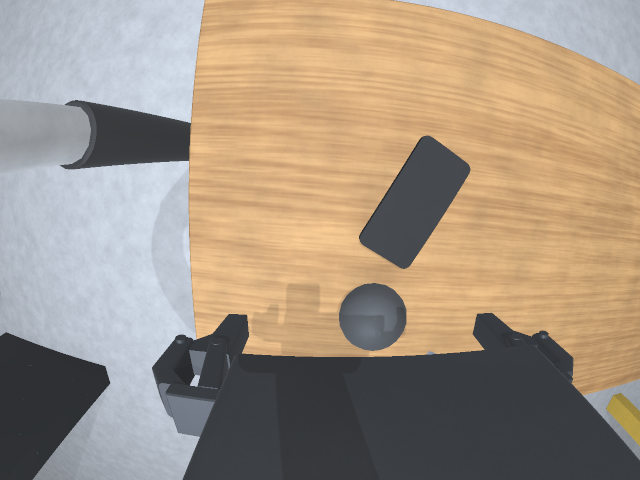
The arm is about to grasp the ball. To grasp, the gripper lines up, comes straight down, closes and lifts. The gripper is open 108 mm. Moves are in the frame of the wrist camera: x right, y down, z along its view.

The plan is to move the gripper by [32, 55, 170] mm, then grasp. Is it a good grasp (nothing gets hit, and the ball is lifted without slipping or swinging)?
No

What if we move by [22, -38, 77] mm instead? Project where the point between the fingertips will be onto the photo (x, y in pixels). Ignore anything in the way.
[383, 243]

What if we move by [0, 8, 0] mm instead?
[364, 345]

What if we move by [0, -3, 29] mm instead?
[358, 309]

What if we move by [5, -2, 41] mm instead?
[365, 305]

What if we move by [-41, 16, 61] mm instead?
[288, 327]

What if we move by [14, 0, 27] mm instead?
[384, 314]

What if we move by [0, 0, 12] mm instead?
[363, 322]

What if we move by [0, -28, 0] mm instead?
[367, 266]
